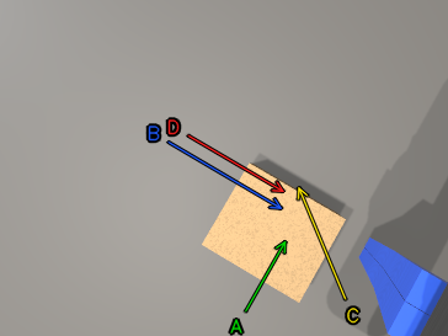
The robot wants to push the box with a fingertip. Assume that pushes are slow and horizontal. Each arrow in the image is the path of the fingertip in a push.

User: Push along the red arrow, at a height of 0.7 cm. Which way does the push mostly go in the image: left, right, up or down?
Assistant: right

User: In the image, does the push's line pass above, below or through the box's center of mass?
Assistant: Above it

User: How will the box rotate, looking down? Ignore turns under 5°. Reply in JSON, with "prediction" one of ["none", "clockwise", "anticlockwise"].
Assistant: {"prediction": "clockwise"}
